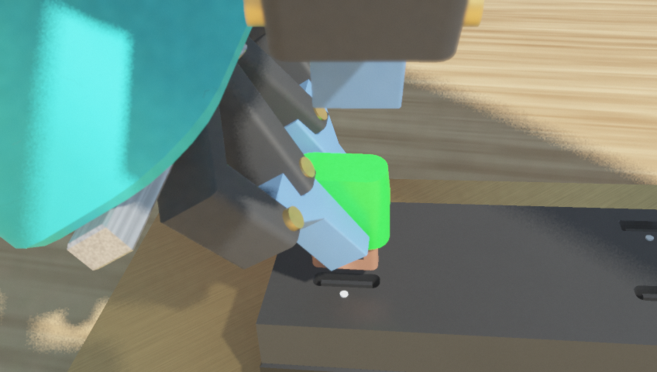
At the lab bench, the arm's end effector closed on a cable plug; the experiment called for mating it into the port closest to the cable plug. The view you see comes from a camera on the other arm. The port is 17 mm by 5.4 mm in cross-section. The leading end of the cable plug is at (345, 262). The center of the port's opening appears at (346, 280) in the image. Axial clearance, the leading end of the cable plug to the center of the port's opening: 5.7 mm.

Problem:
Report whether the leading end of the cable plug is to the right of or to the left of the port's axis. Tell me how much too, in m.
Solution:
0.000 m

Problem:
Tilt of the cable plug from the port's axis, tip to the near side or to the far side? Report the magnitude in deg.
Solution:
9 deg to the far side

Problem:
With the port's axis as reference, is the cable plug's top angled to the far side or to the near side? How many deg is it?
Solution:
9 deg to the near side

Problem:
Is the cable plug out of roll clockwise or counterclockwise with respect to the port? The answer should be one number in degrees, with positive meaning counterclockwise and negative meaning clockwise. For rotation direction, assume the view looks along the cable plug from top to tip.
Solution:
0

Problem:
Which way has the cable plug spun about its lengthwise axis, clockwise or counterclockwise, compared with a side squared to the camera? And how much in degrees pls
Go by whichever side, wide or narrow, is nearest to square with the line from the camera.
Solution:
8 deg clockwise
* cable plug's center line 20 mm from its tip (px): (342, 204)
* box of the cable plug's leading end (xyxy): [313, 253, 378, 270]
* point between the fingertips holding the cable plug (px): (353, 229)
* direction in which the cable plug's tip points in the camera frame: [0.05, 0.74, 0.67]
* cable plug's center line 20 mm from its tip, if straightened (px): (341, 195)
